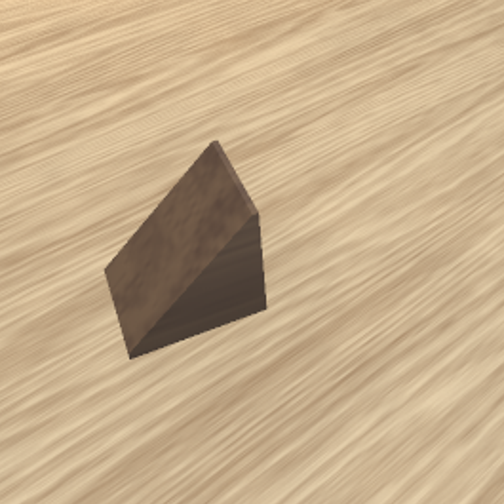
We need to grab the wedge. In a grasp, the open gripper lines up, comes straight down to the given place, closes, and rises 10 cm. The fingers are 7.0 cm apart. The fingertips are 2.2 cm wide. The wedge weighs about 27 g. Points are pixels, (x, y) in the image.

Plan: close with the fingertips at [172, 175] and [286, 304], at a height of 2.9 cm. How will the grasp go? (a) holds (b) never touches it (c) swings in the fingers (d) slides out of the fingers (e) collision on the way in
a
